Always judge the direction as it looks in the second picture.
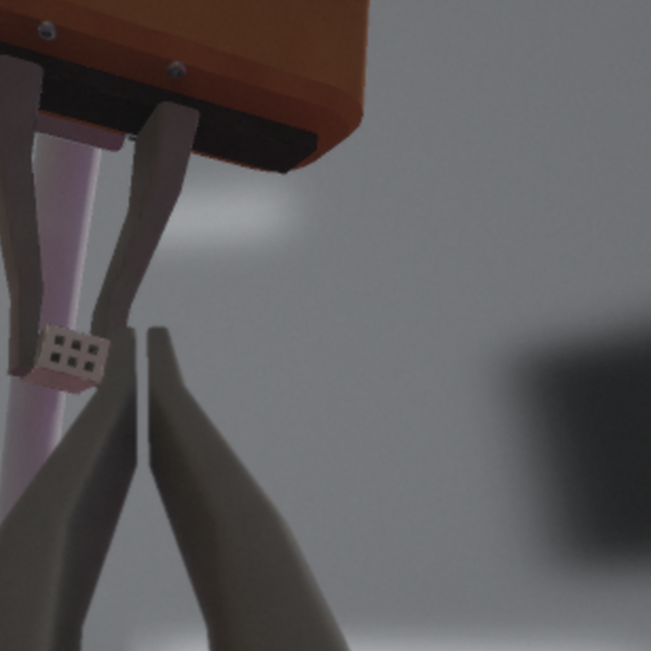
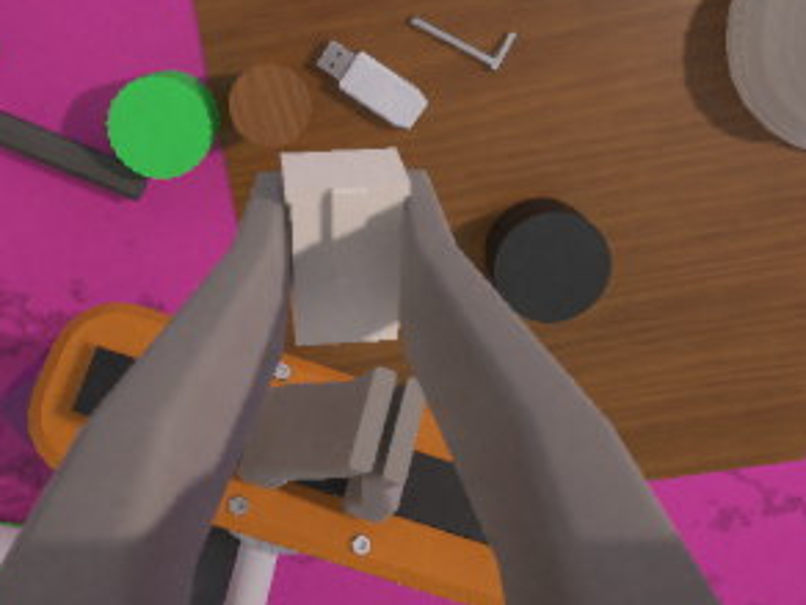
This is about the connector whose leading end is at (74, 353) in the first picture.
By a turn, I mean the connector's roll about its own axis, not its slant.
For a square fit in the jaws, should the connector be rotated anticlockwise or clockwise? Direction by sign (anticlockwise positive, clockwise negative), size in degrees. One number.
-7
